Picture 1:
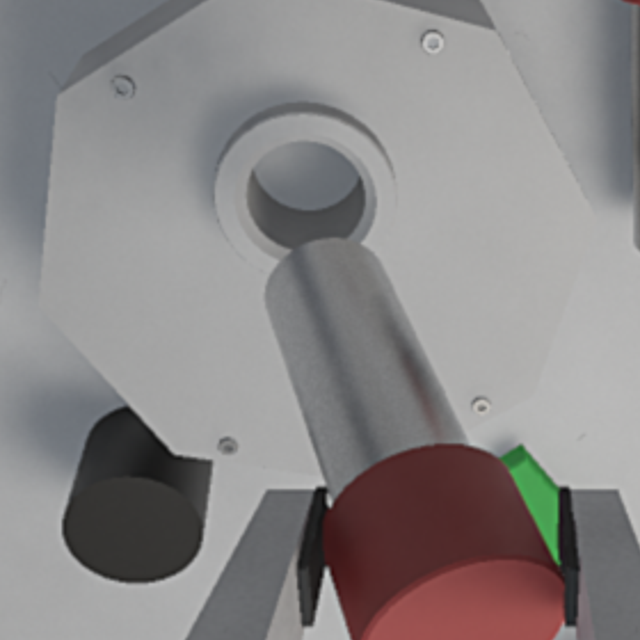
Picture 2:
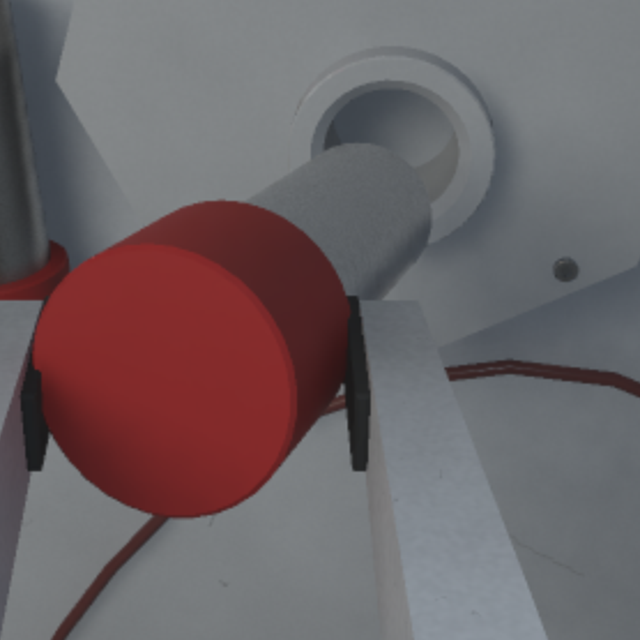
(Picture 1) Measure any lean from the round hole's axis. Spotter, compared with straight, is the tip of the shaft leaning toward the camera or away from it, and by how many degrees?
Toward the camera, 8°

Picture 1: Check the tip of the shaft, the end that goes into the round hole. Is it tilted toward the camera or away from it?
Toward the camera

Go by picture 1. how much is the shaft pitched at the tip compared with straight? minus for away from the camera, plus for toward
+8°

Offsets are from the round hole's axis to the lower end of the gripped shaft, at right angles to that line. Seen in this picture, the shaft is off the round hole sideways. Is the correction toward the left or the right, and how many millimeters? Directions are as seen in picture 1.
Toward the left, 3.5 mm

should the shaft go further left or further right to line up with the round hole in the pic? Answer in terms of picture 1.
further left

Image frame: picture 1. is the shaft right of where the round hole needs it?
yes

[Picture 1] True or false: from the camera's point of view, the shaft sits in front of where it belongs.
False

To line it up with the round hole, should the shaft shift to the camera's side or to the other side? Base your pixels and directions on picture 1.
the camera's side

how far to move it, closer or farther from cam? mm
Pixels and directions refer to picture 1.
closer, 2.7 mm

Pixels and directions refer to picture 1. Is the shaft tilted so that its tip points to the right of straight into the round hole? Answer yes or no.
no

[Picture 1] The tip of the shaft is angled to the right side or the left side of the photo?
It is angled to the left side.
